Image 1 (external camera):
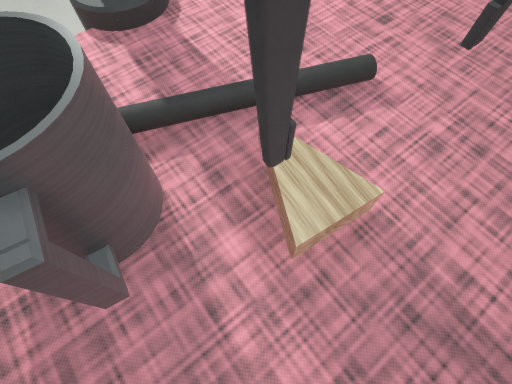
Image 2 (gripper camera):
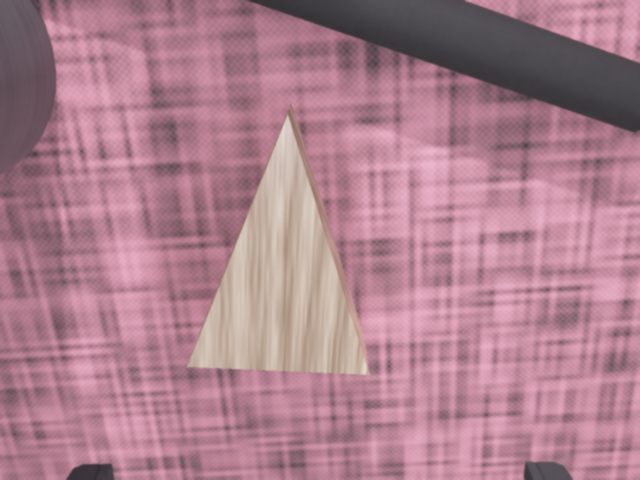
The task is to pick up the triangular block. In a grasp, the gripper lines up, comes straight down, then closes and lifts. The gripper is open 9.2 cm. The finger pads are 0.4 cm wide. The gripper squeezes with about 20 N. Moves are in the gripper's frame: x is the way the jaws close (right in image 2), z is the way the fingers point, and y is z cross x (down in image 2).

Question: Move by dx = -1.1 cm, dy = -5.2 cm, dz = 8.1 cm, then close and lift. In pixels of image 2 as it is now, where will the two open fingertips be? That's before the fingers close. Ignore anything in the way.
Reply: (137, 158) and (427, 157)

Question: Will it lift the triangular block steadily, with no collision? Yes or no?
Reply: Yes
